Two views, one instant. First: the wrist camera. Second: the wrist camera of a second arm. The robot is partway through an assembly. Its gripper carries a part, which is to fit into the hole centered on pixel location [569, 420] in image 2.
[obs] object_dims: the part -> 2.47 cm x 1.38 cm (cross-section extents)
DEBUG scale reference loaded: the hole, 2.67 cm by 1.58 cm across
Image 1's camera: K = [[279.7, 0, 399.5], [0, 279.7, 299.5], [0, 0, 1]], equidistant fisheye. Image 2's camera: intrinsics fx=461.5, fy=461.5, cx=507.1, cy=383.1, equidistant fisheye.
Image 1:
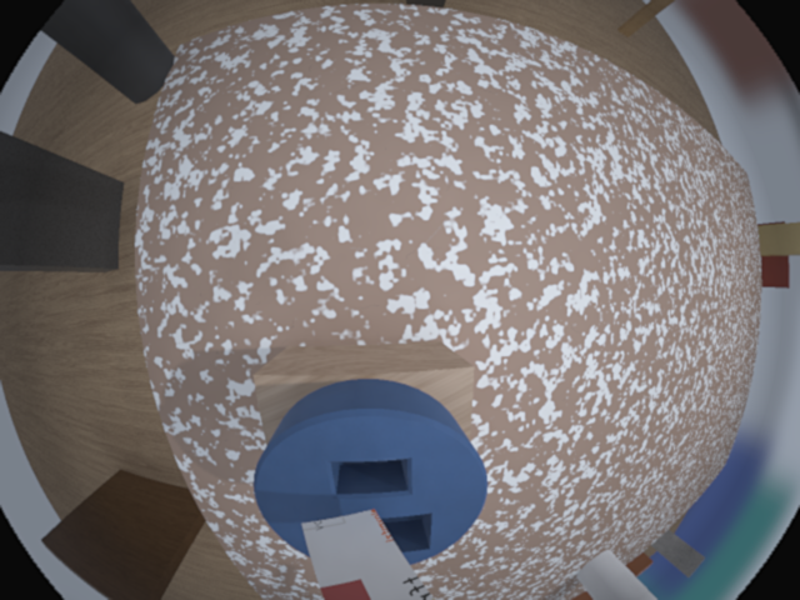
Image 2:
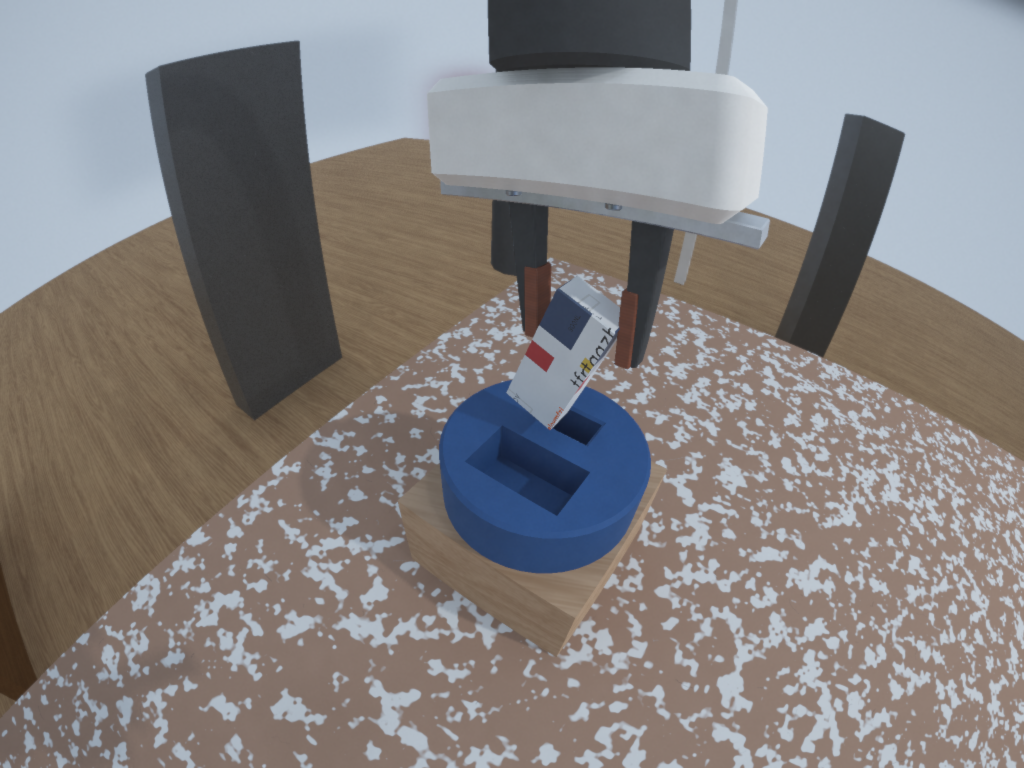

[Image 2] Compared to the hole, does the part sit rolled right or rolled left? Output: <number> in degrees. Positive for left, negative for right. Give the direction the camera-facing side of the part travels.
2
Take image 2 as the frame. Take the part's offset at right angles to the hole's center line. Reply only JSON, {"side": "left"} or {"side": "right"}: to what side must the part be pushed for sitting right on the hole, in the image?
{"side": "right"}
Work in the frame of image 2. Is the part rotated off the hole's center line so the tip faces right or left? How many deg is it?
left, 16 degrees
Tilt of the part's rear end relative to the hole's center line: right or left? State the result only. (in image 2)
right
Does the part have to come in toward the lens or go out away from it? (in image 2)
out
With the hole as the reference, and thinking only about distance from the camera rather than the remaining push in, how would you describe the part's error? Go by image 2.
Closer to the camera than the target
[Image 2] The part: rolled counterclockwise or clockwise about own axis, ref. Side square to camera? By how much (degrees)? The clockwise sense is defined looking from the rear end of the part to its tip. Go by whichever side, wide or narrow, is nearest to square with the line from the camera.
clockwise, 13 degrees
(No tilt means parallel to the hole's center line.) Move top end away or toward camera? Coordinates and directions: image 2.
away
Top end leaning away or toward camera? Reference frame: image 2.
toward
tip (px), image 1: (340, 528)
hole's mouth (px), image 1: (370, 480)
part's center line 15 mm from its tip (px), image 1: (354, 560)
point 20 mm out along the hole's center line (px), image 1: (372, 520)
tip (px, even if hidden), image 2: (536, 403)
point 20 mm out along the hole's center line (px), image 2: (575, 387)
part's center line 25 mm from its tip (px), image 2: (557, 368)
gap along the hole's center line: 13 mm
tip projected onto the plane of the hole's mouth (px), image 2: (534, 424)
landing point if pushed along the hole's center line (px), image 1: (342, 504)
